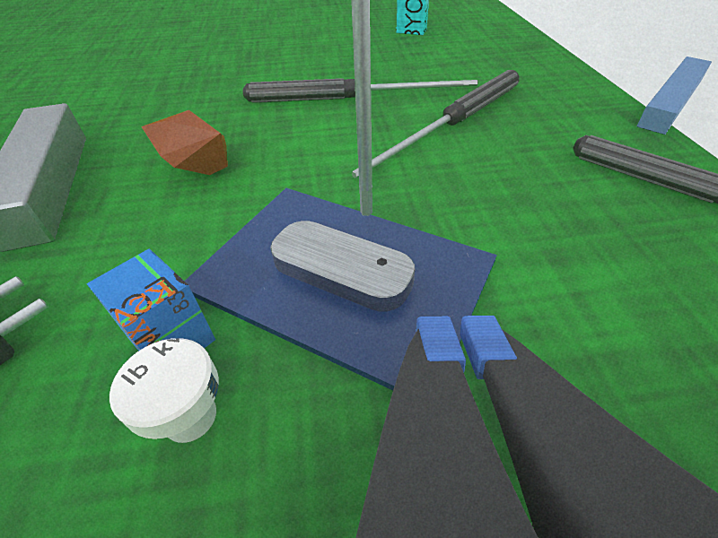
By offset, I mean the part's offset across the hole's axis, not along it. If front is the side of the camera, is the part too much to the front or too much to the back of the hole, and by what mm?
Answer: Too much to the front, 6.5 mm.
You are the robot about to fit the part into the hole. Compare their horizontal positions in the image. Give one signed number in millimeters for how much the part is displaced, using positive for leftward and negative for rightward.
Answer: +5.4 mm
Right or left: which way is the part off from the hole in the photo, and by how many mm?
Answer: Left, 5.4 mm
